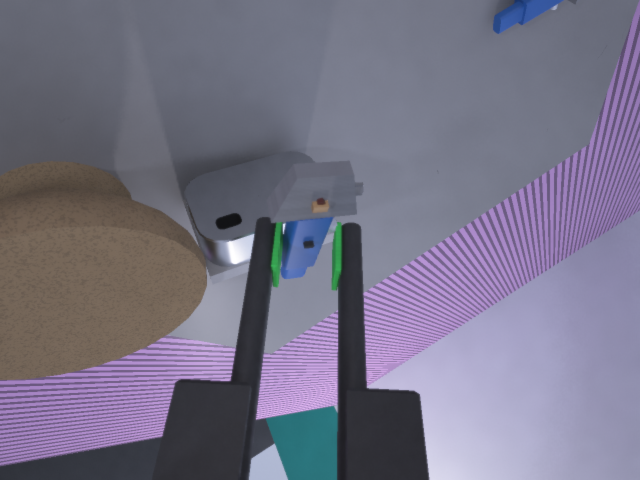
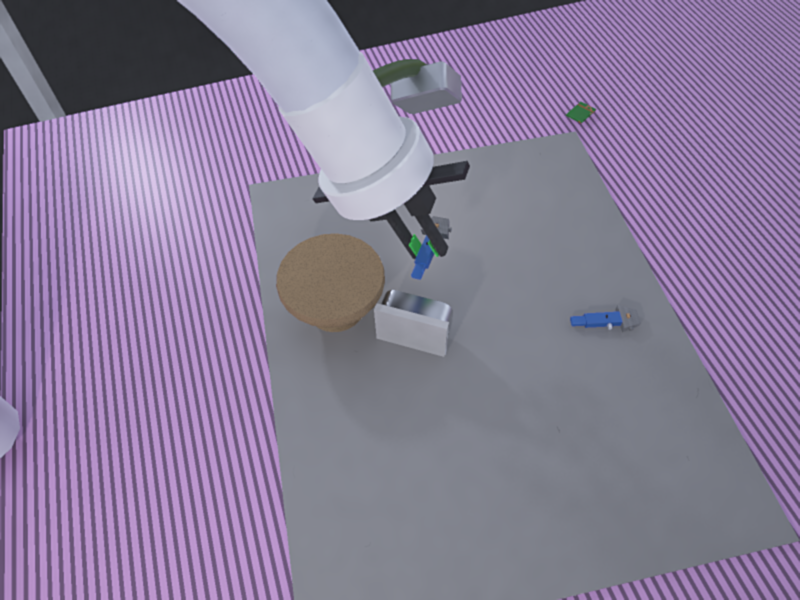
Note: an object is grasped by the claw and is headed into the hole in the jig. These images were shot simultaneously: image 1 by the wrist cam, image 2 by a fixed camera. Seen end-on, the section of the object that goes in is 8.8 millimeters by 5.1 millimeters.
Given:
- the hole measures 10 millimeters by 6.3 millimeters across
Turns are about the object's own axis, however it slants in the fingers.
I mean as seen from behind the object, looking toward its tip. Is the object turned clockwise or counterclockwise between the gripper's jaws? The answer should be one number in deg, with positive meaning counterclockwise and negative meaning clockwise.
16
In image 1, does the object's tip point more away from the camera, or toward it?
Away
